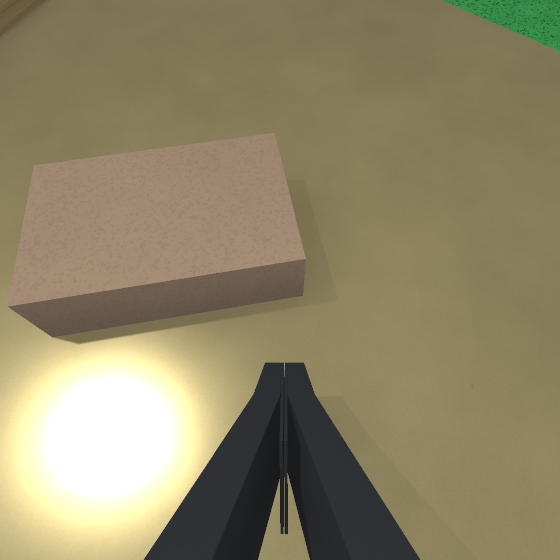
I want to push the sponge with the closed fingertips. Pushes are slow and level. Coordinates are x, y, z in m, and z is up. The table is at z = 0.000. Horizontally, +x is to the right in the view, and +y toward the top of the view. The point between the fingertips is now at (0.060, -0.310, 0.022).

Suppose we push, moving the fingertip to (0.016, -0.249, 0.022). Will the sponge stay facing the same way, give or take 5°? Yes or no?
Yes

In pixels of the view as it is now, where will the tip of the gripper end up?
(171, 240)

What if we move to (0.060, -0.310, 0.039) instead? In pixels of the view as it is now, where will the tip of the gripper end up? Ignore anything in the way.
(284, 383)

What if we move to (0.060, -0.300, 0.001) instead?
(284, 382)

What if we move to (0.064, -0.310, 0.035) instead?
(298, 387)

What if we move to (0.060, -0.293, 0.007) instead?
(284, 359)

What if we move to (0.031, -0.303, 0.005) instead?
(204, 387)
